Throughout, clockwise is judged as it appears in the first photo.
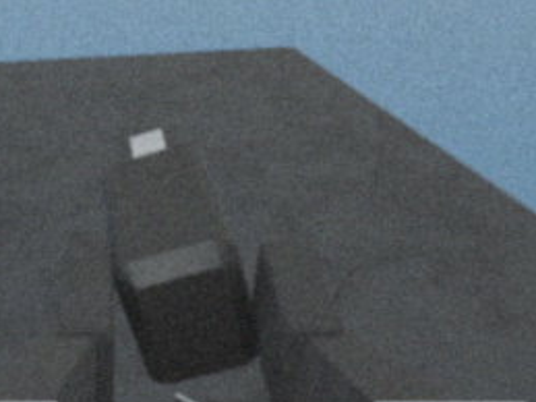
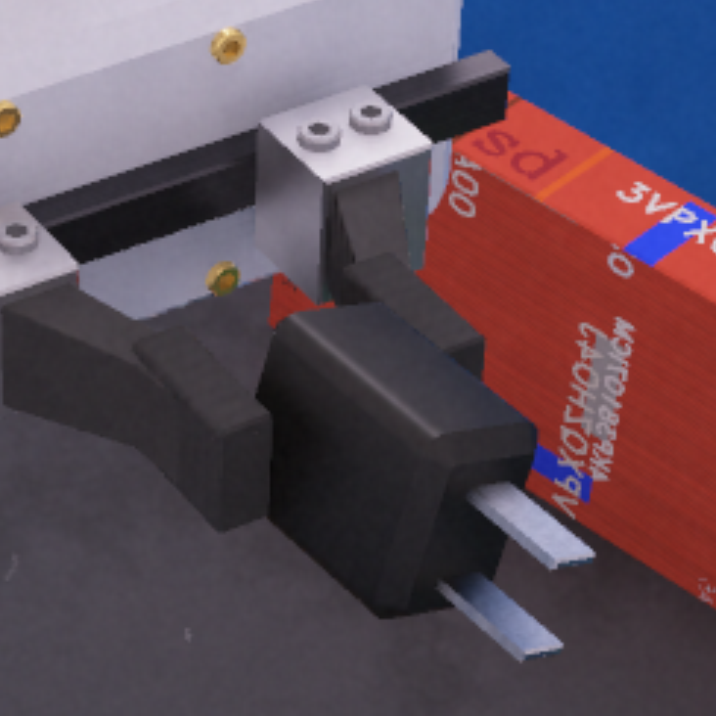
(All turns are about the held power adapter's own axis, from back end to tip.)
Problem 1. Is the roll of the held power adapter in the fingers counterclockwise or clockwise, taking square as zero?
Counterclockwise
